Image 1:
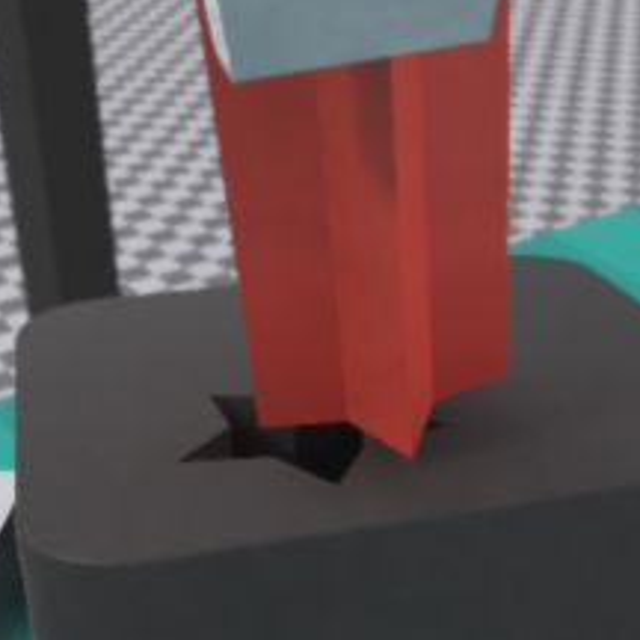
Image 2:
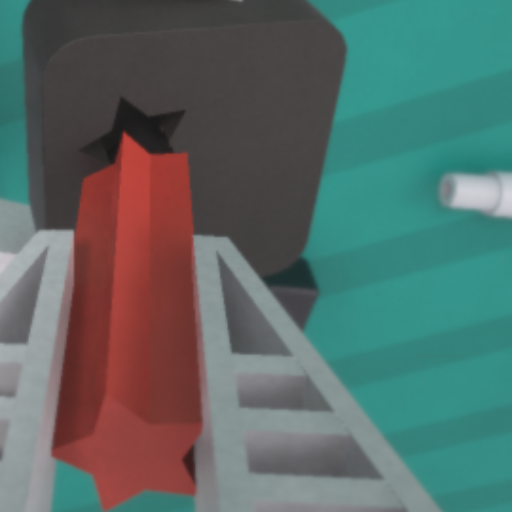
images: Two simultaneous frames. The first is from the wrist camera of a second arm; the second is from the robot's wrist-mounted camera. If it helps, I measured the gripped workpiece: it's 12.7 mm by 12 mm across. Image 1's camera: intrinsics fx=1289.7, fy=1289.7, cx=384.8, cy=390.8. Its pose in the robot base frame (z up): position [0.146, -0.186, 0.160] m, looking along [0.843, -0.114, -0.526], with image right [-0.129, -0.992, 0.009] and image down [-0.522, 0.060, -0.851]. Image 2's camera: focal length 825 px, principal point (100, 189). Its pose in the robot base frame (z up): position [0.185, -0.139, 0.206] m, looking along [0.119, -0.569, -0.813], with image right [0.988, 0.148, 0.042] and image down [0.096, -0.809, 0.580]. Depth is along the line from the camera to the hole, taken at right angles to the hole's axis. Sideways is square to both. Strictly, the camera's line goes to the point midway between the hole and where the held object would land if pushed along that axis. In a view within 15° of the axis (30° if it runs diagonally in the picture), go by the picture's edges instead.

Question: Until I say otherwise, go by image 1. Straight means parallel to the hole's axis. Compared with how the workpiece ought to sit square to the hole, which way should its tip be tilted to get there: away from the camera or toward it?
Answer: Toward it
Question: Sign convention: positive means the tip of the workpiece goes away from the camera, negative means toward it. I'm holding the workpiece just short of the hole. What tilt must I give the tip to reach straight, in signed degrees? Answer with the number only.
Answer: -16
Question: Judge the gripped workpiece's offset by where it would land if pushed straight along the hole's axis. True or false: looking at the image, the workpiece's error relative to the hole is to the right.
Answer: True
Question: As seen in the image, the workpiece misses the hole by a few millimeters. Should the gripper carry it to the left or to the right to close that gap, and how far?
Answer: To the left, 3.5 mm
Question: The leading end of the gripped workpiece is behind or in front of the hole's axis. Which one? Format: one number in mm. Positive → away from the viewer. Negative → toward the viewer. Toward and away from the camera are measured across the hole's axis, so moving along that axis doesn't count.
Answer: 0.6
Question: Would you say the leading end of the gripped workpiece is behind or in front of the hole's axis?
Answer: Behind
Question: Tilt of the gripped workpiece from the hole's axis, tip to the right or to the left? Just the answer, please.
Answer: Right
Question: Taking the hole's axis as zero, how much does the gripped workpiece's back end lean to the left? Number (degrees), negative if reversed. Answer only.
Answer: 2
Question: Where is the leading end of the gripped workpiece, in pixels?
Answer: (374, 375)
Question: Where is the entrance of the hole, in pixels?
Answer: (306, 425)
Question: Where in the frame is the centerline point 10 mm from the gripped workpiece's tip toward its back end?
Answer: (361, 202)
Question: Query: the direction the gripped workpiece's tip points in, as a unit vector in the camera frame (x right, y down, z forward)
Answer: [0.05, 0.78, 0.62]
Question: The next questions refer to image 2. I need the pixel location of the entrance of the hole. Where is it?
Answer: (137, 144)
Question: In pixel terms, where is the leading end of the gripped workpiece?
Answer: (139, 180)
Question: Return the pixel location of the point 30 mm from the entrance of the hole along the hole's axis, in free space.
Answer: (218, 322)
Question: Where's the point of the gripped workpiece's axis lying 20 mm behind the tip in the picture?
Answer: (136, 281)
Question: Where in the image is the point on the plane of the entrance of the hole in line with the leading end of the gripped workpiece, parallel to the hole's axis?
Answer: (134, 170)
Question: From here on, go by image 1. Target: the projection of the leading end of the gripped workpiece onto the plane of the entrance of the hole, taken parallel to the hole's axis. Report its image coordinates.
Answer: (376, 416)
